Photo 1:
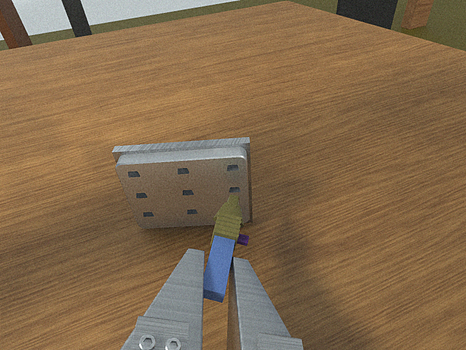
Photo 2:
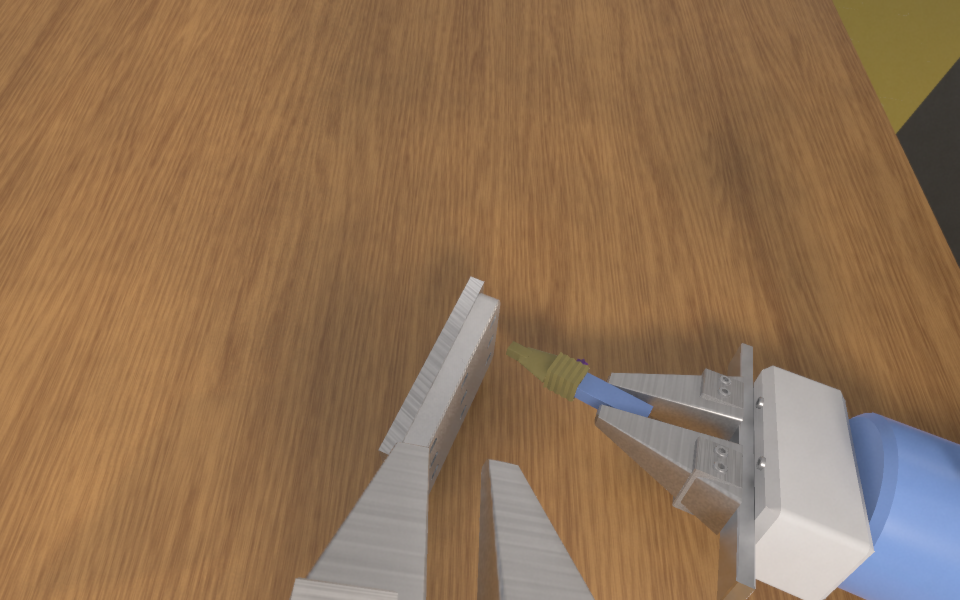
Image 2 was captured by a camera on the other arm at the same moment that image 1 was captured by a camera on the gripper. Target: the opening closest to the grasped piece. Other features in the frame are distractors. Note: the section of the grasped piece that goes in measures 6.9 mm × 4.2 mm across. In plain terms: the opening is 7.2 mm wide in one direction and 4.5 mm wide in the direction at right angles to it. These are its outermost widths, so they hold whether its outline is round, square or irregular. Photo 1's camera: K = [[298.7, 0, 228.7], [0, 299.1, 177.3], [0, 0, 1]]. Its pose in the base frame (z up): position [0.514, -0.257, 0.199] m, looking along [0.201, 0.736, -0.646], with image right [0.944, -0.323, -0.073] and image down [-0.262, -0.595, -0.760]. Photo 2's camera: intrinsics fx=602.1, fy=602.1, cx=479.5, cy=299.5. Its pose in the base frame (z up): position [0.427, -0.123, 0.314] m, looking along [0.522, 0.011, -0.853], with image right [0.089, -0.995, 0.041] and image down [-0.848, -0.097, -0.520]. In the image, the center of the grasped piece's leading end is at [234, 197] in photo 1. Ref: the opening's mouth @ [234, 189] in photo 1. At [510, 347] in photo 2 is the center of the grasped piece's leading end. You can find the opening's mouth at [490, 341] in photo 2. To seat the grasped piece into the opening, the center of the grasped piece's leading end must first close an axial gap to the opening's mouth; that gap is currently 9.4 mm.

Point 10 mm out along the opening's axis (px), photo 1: [235, 201]
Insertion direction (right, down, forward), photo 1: [-0.01, -0.65, 0.76]
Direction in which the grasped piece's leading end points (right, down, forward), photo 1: [0.16, -0.57, 0.81]
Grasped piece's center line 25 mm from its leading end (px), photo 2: [559, 373]
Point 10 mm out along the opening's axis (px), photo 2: [511, 349]
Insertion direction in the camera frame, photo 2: [-0.92, -0.36, 0.17]
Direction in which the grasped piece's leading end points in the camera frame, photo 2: [-0.84, -0.43, 0.33]
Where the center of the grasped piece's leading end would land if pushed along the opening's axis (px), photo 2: [490, 339]
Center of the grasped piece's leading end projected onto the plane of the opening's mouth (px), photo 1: [233, 187]

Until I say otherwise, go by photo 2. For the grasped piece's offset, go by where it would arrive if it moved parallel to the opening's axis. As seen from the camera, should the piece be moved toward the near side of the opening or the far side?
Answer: far

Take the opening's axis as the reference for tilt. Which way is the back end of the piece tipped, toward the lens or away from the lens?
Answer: Toward the lens

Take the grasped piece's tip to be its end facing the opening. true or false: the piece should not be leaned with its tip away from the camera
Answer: true

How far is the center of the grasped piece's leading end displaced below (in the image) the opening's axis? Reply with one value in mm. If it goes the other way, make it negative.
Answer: -0.6

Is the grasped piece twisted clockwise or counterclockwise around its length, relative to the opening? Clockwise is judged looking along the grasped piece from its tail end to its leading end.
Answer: Clockwise

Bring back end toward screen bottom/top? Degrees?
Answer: Toward screen top, 5.8°

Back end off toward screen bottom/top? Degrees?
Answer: Toward screen bottom, 5.8°
